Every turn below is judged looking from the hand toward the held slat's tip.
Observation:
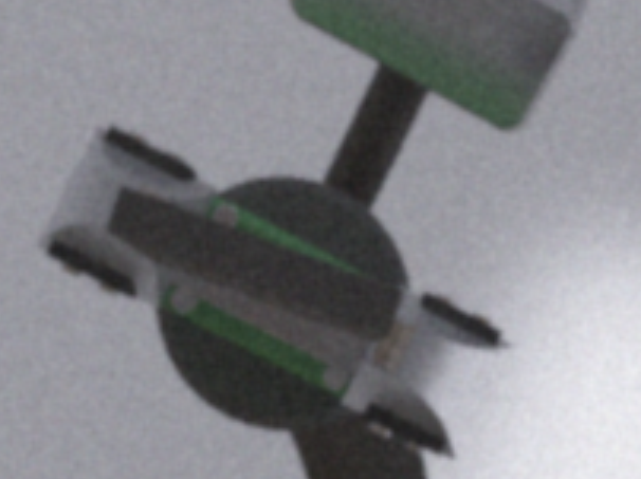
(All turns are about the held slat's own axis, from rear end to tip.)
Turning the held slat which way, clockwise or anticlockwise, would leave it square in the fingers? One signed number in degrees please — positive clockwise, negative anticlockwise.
-7.4
